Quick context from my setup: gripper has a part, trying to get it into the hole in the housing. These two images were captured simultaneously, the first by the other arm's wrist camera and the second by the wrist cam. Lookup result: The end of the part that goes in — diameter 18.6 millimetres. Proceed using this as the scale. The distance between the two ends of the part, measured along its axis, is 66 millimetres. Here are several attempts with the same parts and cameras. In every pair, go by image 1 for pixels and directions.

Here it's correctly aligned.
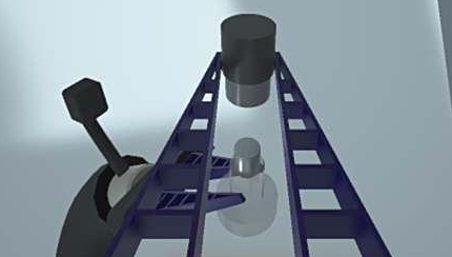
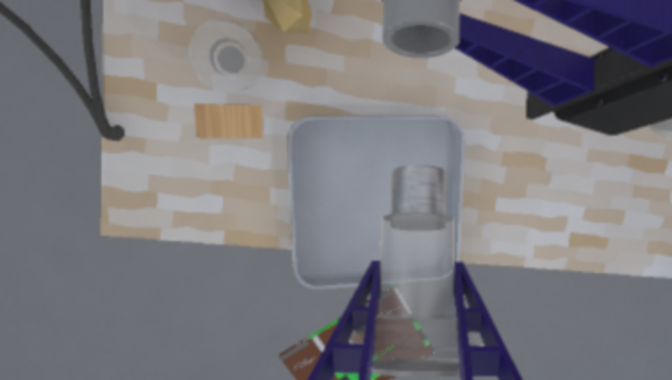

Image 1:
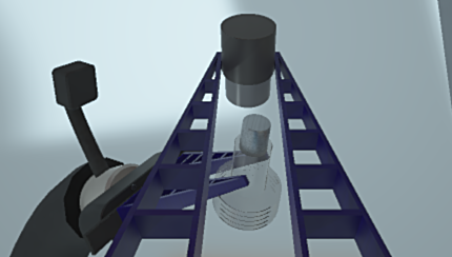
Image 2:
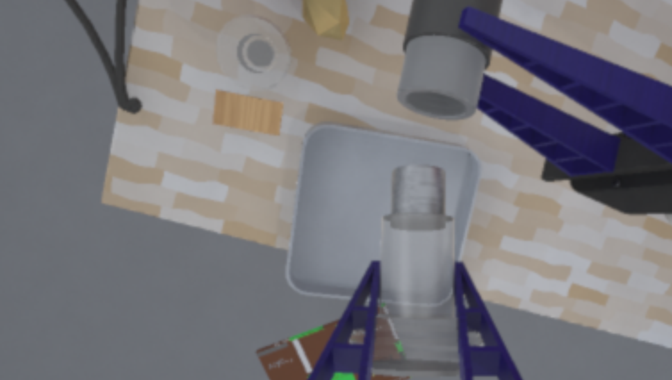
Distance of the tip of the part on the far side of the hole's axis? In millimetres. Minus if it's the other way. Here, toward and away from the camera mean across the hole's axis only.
-1.9

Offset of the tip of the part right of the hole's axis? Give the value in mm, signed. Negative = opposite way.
5.9

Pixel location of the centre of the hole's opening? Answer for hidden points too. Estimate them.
(247, 92)

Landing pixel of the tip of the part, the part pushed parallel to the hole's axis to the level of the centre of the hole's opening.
(257, 95)

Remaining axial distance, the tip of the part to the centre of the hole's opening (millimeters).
21.8 mm

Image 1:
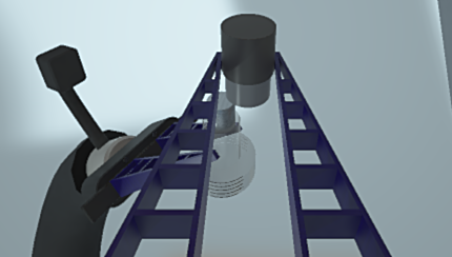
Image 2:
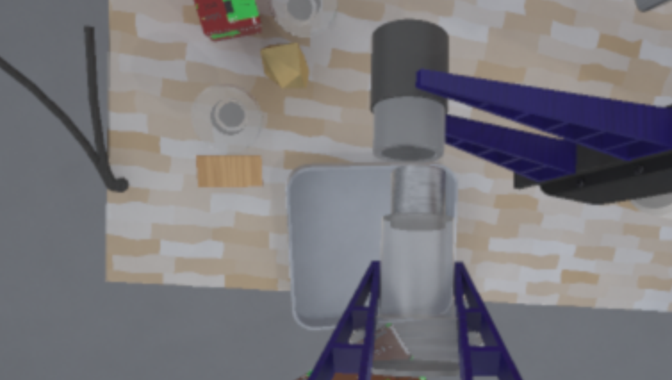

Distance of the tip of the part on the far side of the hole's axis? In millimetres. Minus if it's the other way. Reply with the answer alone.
6.5

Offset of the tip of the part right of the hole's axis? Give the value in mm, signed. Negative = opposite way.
-17.0

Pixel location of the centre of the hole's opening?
(247, 92)

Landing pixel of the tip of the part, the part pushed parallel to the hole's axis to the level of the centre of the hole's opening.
(219, 86)

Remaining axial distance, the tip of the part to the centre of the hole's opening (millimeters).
10.7 mm
